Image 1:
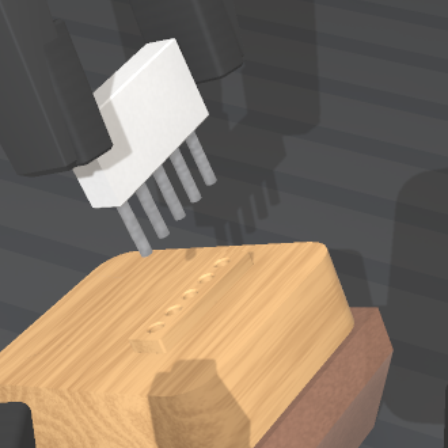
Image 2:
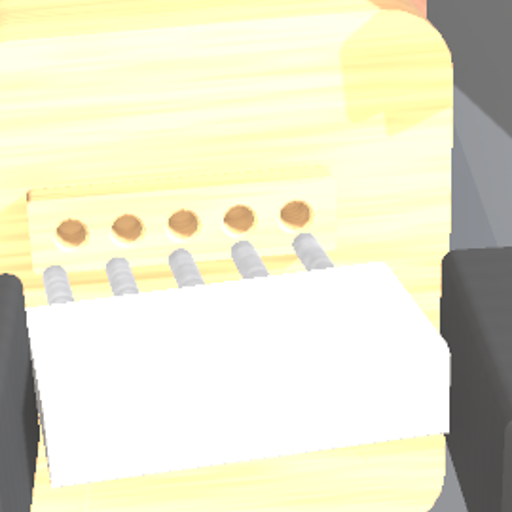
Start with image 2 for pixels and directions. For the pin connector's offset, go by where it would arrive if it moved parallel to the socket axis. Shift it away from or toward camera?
Away
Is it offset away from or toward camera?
Toward
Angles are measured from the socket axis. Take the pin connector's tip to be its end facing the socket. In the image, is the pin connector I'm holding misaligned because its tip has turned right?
No
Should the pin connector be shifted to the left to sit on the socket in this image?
No
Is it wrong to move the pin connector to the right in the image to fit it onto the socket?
No
